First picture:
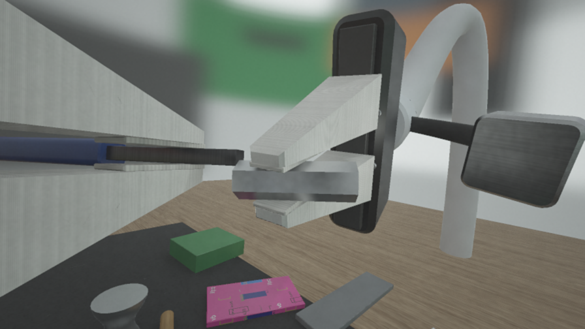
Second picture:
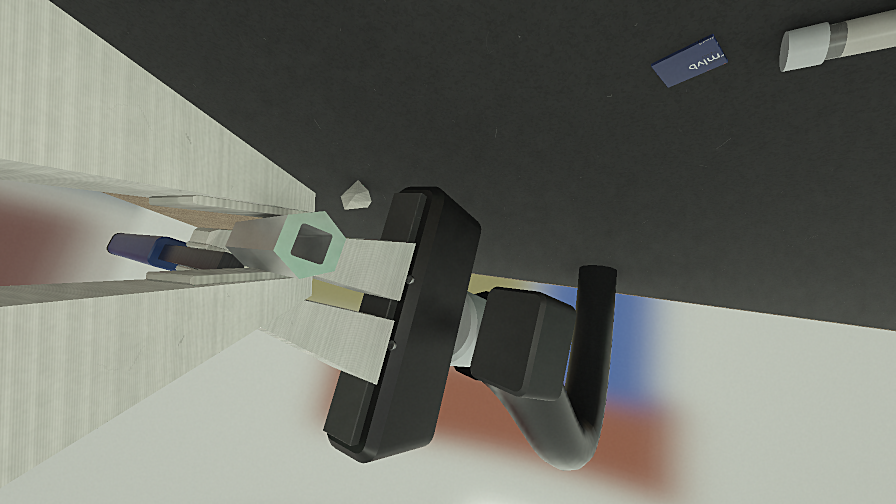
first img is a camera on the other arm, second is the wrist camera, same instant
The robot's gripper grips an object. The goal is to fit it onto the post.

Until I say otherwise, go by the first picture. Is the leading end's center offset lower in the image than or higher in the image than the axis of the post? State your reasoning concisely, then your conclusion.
Leading end at (238, 179), post at (240, 158)
Gap along the axis ≈ 1.0 mm
Pushed straight on, it lands at (235, 179)
Its miss has a component of 21.7 px toward the bottom of the picture
Scale that way ≈ 2.63 px/mm
Offset = 21.7 / 2.63 = 8.3 mm
Final answer: lower

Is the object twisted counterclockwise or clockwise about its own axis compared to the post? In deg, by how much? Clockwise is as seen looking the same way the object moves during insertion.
counterclockwise, 1 degree

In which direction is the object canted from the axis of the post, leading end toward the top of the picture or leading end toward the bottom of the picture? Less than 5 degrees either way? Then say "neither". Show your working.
Leading end at (238, 179)
30 mm back along its center line: (318, 181)
If it were straight, that would be at (317, 184)
The difference has a component of 2.9 px toward the top of the picture
At about 2.85 px/mm, that's 2.9 / 2.85 = 1.0 mm
Its rear end leans asin(1.0 / 30) = 2° that way, so its leading end points toward the bottom of the picture
Final answer: neither

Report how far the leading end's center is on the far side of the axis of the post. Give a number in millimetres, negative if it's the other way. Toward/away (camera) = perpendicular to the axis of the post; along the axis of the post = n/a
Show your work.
The first picture: leading end at (238, 179), post at (240, 158)
The second picture: leading end at (254, 242), post at (231, 265)
Let g be the gap along the axis, d the offset away from the first picture's camera, and s the offset downward in the first picture
s ≈ 8.2 mm
In the first picture it looks -0.4 mm out along the axis: 0.88 g + 0.47 d - 0.02 s = -0.4
In the second picture it looks 3.6 mm out along the axis: 0.33 g - 0.94 d + 0.13 s = 3.6
Solving: g = 1.0 mm, d = -2.3 mm
Final answer: -2.3

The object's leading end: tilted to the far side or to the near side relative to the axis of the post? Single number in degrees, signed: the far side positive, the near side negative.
-8
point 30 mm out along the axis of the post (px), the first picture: (316, 161)
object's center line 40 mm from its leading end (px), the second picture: (306, 244)
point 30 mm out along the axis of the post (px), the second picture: (282, 275)
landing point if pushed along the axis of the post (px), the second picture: (252, 242)
